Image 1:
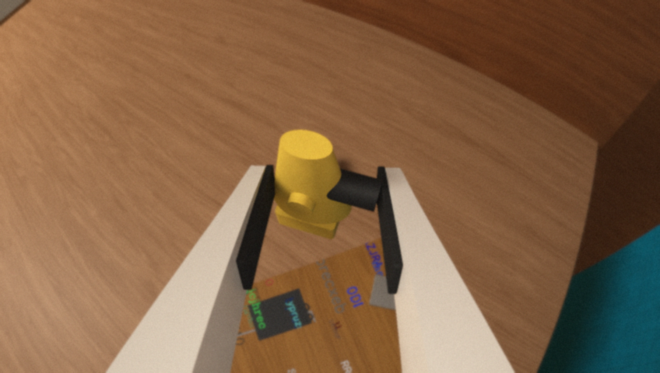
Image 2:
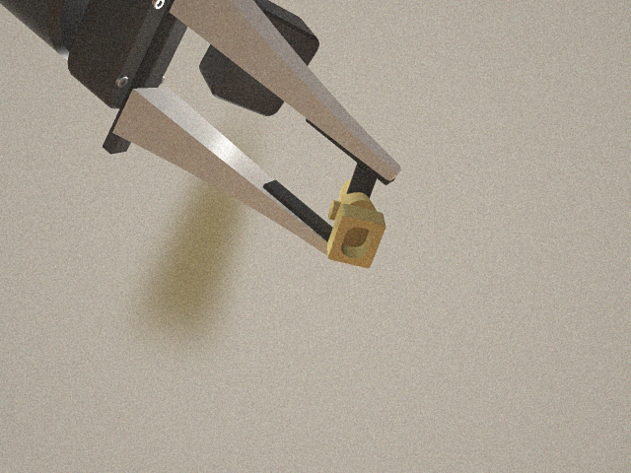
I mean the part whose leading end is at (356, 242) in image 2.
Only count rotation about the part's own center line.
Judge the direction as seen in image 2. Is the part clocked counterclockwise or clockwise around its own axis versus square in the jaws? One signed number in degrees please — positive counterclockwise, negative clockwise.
+16
